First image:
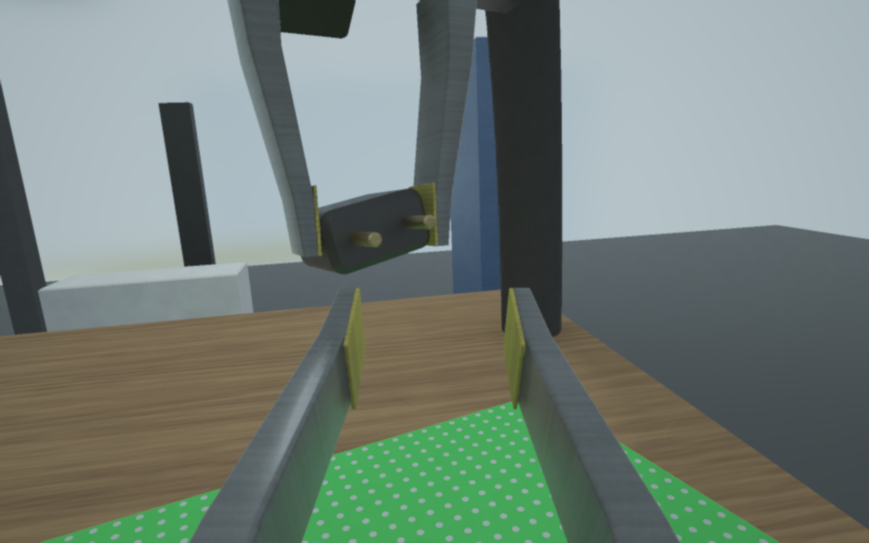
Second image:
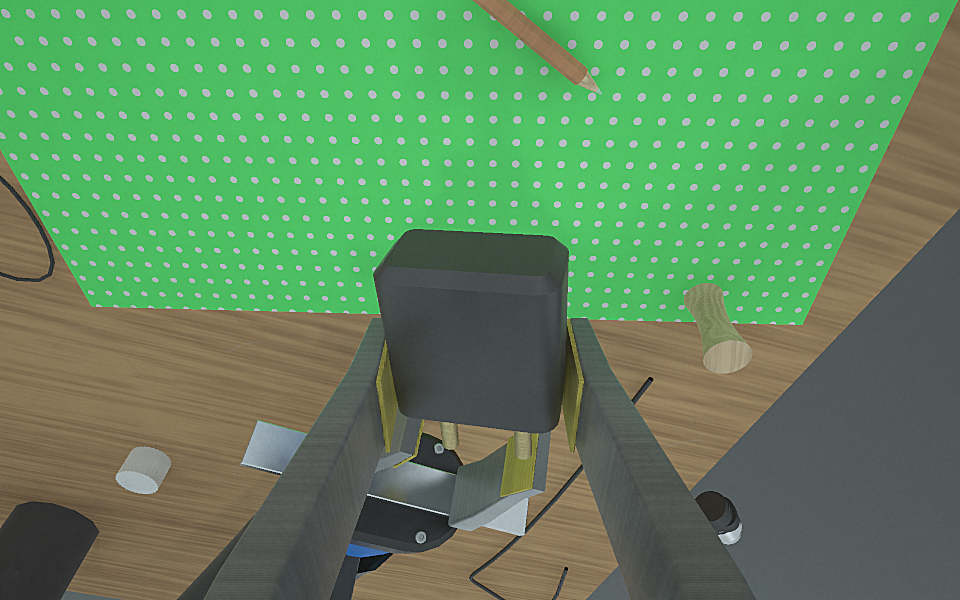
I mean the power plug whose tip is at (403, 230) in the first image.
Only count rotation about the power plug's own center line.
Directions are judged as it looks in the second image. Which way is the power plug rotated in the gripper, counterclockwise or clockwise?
clockwise
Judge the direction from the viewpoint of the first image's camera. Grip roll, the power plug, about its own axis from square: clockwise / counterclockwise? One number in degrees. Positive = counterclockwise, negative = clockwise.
+12.9
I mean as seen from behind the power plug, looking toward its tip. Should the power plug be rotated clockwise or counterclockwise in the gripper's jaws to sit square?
counterclockwise
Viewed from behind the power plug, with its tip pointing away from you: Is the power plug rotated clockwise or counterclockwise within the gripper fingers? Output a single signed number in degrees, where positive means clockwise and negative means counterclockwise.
+12.9
